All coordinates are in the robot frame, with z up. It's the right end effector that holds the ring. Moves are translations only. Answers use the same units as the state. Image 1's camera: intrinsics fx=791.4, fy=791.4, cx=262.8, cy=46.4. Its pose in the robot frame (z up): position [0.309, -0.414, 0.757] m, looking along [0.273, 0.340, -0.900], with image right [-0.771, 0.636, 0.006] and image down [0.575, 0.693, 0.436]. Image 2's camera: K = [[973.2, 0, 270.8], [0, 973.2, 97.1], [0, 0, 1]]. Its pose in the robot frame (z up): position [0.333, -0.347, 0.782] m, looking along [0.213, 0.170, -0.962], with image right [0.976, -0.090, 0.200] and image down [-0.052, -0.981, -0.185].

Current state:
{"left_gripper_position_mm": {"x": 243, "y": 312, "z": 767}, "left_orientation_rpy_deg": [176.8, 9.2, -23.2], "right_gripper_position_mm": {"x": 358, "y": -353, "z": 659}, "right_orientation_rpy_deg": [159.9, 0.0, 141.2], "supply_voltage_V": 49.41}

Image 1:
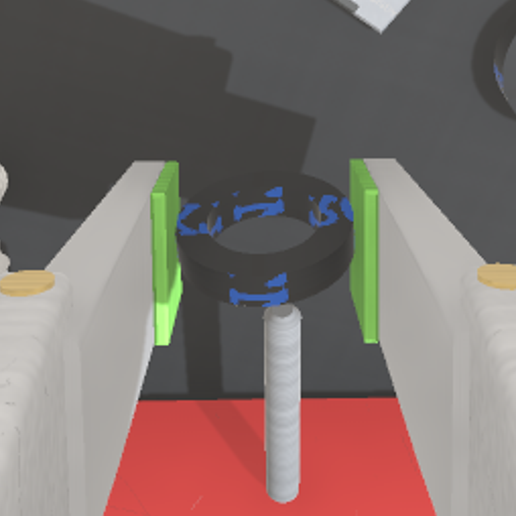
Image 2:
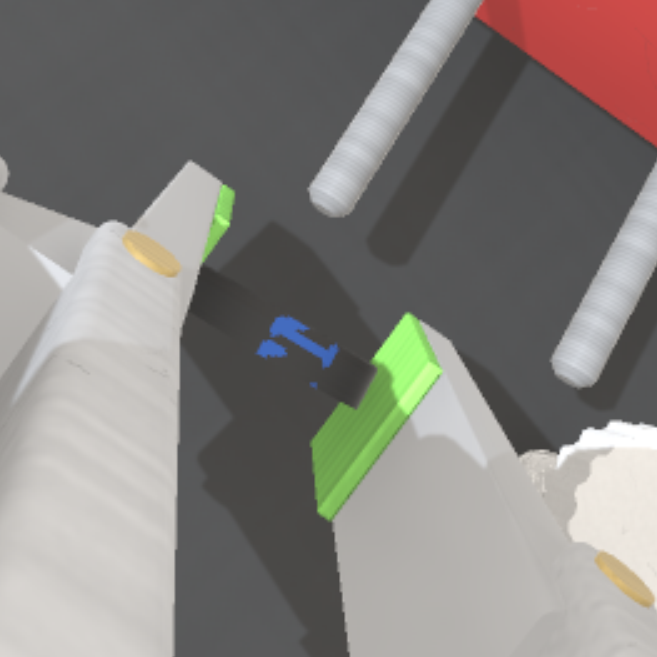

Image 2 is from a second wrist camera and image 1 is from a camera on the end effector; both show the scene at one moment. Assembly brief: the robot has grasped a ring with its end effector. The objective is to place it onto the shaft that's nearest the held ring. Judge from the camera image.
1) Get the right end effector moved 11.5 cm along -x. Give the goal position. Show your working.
Now at {"x": 358, "y": -353, "z": 659}
Move by {"x": -115, "y": 0, "z": 0}
x: 358 - 115 = 243
y: -353 + 0 = -353
z: 659 + 0 = 659
=> {"x": 243, "y": -353, "z": 659}
